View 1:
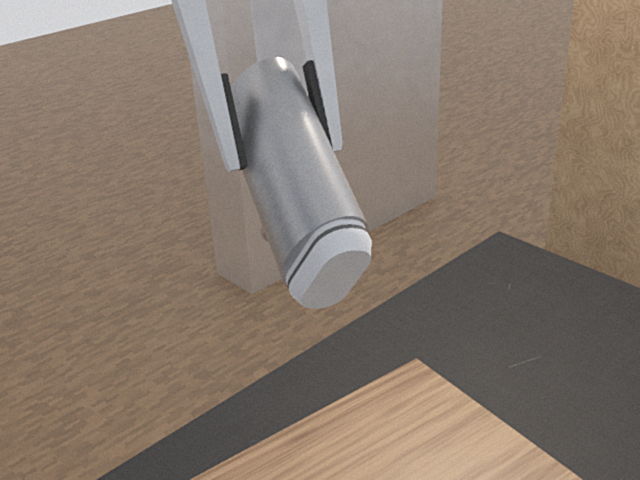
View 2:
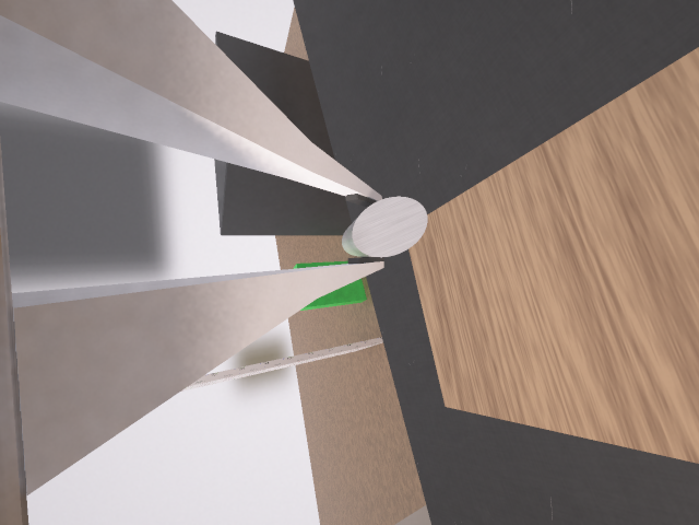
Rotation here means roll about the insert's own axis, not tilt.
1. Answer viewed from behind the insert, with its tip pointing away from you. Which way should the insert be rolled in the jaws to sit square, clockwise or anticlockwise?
clockwise
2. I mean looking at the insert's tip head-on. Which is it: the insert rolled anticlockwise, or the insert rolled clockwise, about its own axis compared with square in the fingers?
clockwise
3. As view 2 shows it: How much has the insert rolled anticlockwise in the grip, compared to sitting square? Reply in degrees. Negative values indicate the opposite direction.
21
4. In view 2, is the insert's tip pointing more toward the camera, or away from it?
away
